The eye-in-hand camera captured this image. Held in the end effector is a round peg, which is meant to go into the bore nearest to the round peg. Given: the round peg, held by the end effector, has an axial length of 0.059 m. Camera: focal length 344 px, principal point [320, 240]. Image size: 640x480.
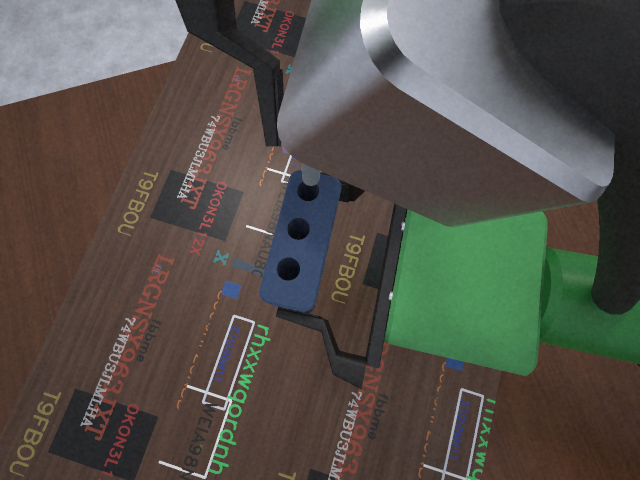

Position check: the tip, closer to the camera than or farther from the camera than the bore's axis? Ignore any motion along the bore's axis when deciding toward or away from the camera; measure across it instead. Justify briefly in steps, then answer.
Tip at [310, 177], bore at [308, 190]
Gap along the axis ≈ 2.6 mm
Pushed straight in, it lands at [310, 179]
Its miss has a component of 10.9 px farther from the camera
Scale that way ≈ 1.95 px/mm
Offset = 10.9 / 1.95 = 5.6 mm
So: Farther
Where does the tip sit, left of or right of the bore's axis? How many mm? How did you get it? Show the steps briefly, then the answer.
Tip at [310, 177], bore at [308, 190]
Gap along the axis ≈ 2.6 mm
Pushed straight in, it lands at [310, 179]
Its miss has a component of 3.1 px right
Scale that way ≈ 2.08 px/mm
Offset = 3.1 / 2.08 = 1.5 mm
So: 1.5 mm right
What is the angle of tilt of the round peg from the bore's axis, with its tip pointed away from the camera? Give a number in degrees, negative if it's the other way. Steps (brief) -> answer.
If it were straight, the round peg would be seen about 24° from end-on
It's seen about 23° from end-on
Its back end leans 24 - 23 = 1° closer to the camera, so its tip points farther from the camera
So: 1
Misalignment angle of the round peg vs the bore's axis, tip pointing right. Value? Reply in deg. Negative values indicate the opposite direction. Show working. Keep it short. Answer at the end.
Tip at [310, 177]
10 mm back along its center line: [311, 168]
If it were straight, that would be at [310, 168]
The difference has a component of 0.1 px right
At about 2.24 px/mm, that's 0.1 / 2.24 = 0.0 mm
Its back end leans asin(0.0 / 10) = 0° that way
So: 0
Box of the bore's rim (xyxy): [297, 180, 319, 201]
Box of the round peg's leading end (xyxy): [302, 169, 319, 185]
